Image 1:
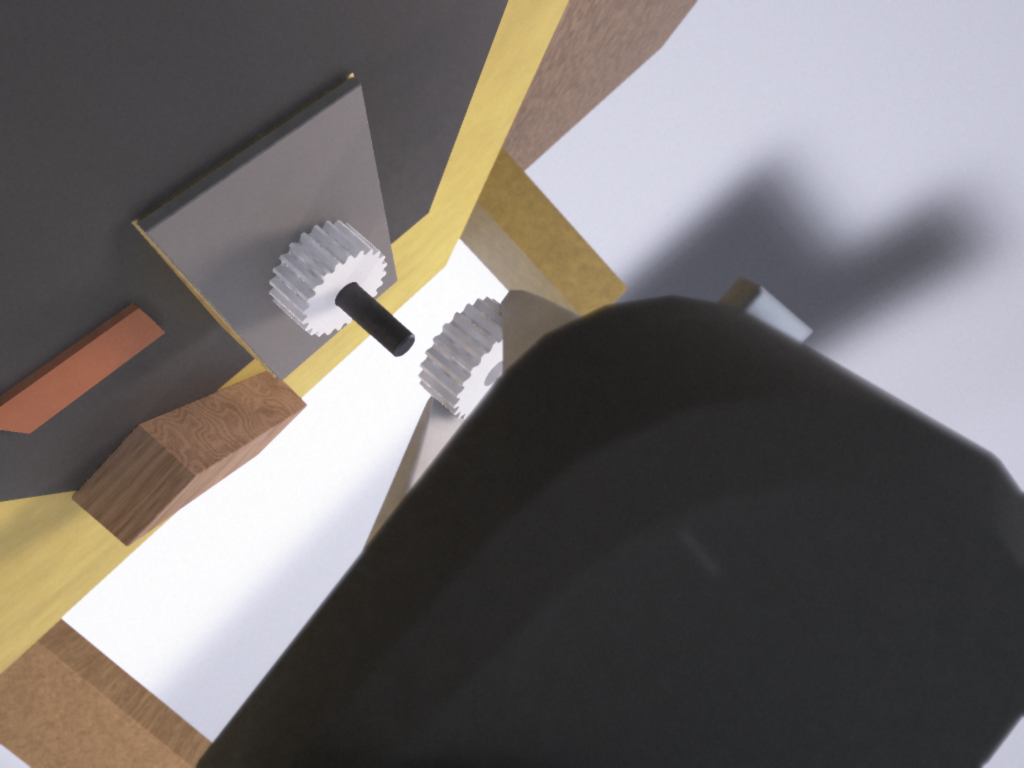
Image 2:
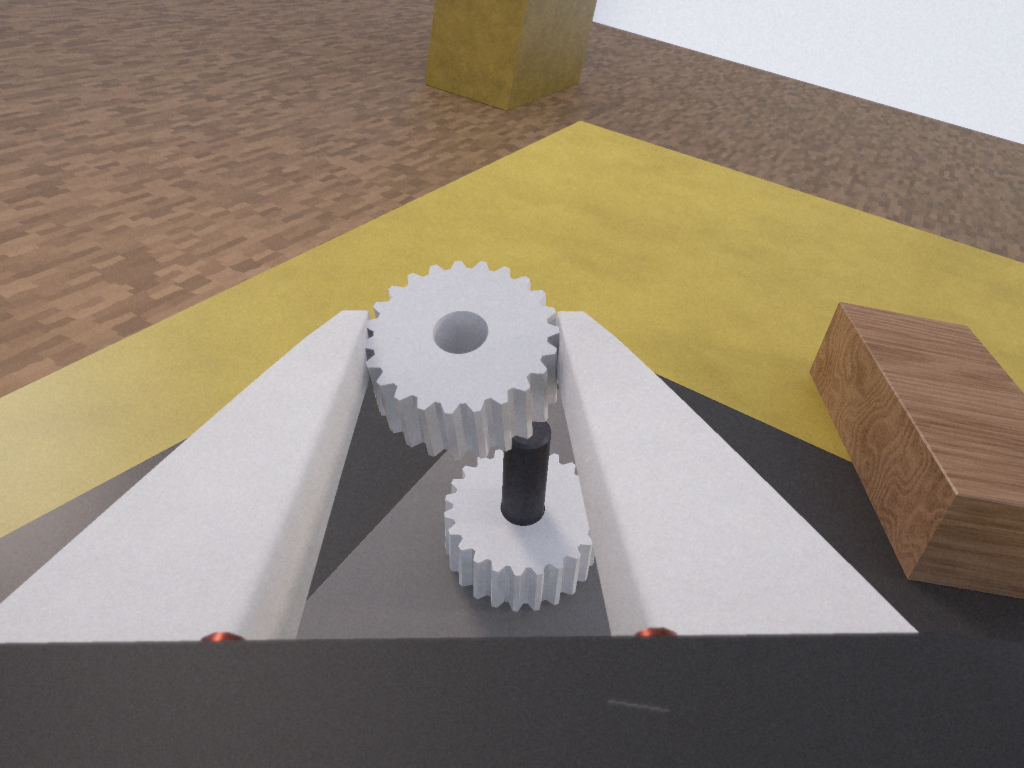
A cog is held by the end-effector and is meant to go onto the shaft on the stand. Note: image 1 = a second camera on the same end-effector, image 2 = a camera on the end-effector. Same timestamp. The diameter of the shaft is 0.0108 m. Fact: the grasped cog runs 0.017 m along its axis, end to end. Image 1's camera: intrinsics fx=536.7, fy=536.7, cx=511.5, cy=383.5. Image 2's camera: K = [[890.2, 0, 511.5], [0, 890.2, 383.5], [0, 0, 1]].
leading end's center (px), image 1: [459, 344]
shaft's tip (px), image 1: [406, 347]
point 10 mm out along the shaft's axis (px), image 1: [426, 365]
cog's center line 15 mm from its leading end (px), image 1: [491, 370]
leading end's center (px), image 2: [467, 381]
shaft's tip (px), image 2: [527, 429]
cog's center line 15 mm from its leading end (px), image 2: [461, 337]
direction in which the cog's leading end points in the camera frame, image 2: [0.04, 0.59, 0.80]
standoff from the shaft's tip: 14.9 mm
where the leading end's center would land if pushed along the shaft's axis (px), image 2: [467, 427]
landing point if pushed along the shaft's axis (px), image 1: [428, 317]
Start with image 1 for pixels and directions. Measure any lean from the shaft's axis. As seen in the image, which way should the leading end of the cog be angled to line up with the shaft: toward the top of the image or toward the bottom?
top
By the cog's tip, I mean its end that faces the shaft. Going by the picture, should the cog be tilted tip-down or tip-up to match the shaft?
tip-up
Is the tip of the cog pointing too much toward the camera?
No
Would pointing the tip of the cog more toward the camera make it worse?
No
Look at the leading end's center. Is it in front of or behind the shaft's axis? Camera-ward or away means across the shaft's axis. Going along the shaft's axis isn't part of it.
in front
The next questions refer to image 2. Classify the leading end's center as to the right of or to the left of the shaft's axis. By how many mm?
left, 13.7 mm
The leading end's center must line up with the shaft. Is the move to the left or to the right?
right
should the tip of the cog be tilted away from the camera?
no
